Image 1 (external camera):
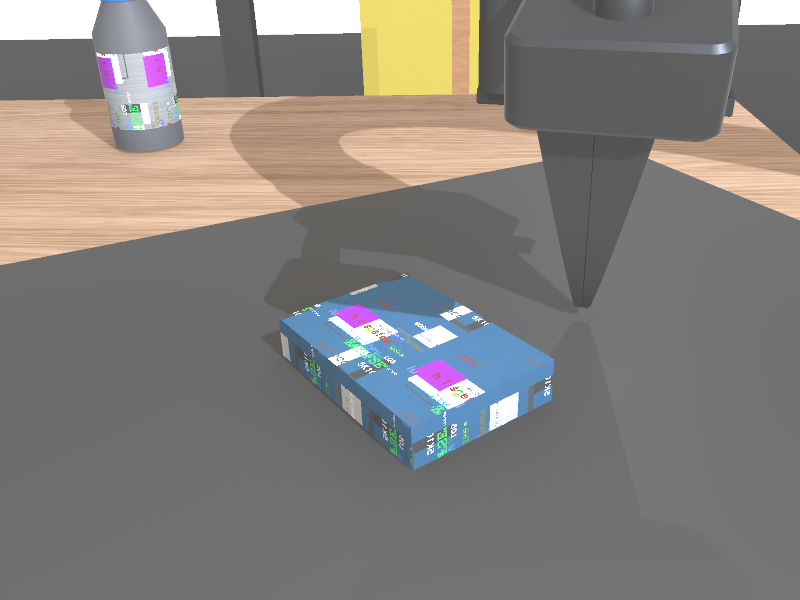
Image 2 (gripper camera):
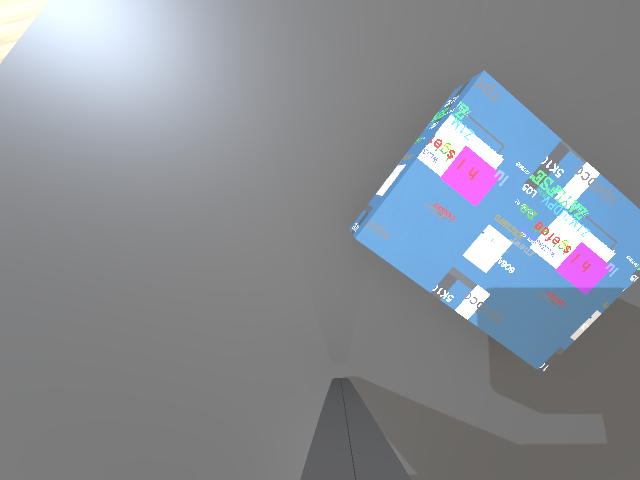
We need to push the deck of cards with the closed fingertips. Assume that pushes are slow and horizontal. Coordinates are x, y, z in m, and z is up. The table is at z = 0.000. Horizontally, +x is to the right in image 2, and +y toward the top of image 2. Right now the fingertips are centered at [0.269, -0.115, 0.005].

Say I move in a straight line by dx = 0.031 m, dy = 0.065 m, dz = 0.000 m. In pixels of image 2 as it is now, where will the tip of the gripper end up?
[429, 221]

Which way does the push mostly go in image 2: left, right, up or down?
up

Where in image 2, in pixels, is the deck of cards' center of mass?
[500, 234]

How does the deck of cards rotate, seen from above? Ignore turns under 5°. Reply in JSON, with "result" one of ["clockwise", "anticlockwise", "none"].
{"result": "clockwise"}

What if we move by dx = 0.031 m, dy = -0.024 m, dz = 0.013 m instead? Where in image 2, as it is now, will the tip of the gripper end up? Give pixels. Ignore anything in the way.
[423, 460]

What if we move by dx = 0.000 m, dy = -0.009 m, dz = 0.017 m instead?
[344, 438]
